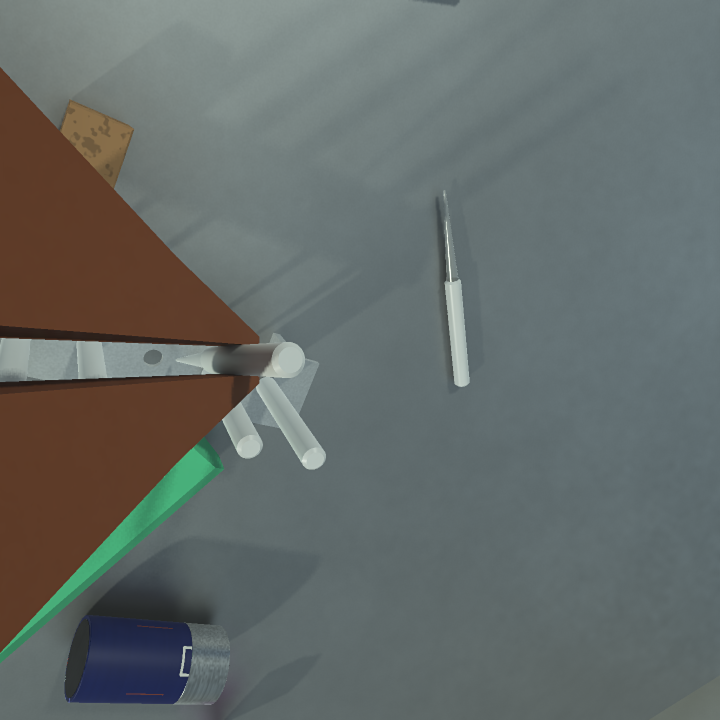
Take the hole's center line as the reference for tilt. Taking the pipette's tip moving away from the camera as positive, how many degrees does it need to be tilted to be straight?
-19°
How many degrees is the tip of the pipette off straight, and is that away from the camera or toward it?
19°, away from the camera
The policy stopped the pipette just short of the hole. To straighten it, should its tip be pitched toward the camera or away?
Its tip should be pitched toward the camera.
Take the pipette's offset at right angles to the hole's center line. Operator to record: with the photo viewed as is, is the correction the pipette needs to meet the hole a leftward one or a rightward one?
Leftward
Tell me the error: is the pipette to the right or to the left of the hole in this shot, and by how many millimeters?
To the right, 6.8 millimeters
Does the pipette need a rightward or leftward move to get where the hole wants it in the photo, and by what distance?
Leftward, 6.8 mm
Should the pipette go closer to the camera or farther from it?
Closer
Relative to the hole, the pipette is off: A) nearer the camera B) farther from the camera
B
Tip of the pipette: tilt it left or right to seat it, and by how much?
Right by 12°
